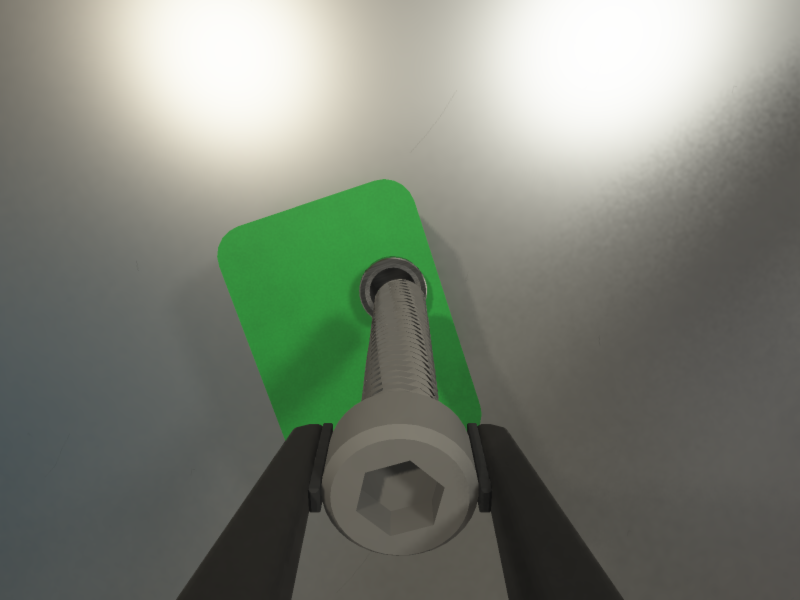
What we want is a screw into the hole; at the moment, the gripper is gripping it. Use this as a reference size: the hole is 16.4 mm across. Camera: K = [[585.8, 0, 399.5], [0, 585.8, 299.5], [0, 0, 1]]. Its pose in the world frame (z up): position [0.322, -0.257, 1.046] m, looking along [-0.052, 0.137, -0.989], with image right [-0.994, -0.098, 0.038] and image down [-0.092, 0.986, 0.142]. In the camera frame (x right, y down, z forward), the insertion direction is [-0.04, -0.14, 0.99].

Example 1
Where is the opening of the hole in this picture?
(393, 291)

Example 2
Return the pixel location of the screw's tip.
(400, 303)

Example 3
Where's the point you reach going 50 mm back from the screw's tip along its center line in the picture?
(400, 378)

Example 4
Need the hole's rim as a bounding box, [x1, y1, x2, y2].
[369, 268, 416, 314]

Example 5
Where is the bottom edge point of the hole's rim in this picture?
(393, 314)

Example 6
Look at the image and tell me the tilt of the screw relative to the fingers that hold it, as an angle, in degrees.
0°

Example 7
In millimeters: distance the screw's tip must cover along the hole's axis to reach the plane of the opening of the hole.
Unclear from nearly end-on: about 15 to 37 mm. A look from the side would help.

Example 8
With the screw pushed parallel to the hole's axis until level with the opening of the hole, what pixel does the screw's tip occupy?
(397, 291)

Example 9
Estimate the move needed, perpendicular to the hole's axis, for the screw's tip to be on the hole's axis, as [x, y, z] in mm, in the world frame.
[1.3, 0.1, 0.0]

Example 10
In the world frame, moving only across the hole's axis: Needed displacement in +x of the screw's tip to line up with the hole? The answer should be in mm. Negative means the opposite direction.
1

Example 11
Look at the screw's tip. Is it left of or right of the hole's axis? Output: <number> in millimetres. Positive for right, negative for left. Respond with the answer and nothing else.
1

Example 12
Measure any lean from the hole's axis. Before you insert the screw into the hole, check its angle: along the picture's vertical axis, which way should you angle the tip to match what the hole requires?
Down

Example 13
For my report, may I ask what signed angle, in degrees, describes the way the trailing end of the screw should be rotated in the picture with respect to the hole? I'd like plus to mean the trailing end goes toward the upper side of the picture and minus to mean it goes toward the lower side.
+11°
